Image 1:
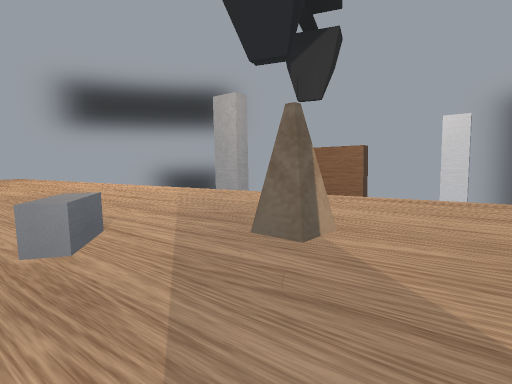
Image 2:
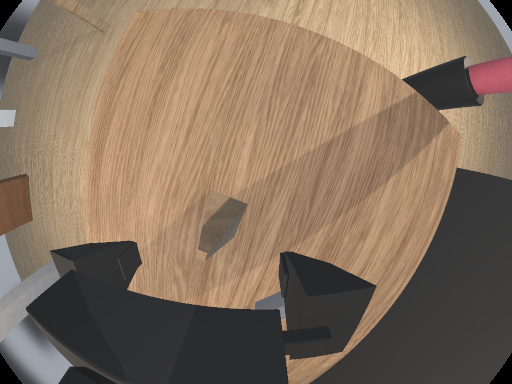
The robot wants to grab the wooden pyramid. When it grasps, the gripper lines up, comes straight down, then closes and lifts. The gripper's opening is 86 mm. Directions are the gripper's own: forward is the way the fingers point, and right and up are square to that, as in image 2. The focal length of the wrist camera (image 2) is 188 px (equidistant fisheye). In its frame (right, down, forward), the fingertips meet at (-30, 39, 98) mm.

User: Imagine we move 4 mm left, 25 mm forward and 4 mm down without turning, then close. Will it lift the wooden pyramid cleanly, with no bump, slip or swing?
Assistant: Yes

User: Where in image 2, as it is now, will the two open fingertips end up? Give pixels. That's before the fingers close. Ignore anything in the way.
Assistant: (153, 241) and (269, 248)

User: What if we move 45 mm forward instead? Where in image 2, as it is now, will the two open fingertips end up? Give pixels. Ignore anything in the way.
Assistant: (167, 226) and (273, 230)

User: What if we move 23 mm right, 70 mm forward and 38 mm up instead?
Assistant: (200, 175) and (299, 177)
